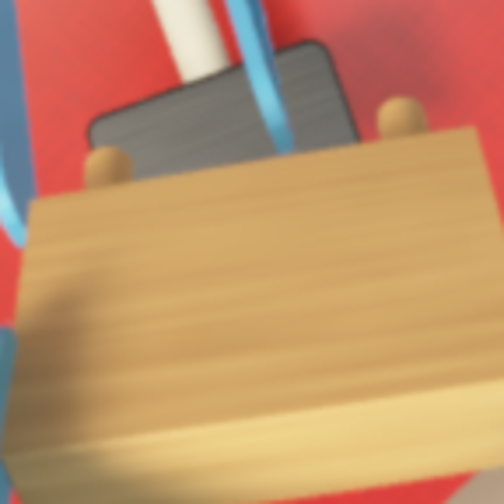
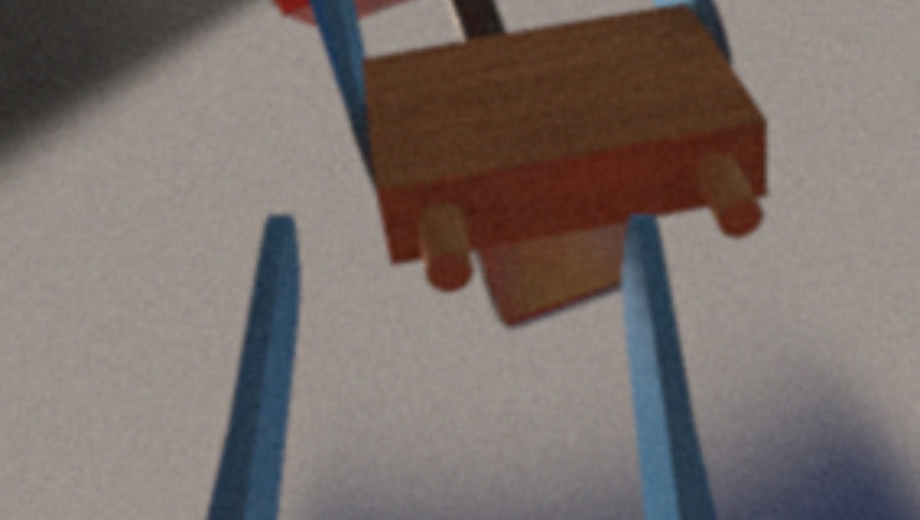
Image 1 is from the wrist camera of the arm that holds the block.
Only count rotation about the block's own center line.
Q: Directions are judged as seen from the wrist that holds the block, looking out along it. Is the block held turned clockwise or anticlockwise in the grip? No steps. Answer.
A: Anticlockwise

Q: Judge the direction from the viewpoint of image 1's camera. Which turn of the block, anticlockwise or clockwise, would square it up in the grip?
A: Clockwise

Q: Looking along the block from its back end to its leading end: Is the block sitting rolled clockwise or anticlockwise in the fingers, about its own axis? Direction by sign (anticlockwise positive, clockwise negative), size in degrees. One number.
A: 10

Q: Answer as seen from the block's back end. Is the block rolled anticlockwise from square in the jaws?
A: Yes
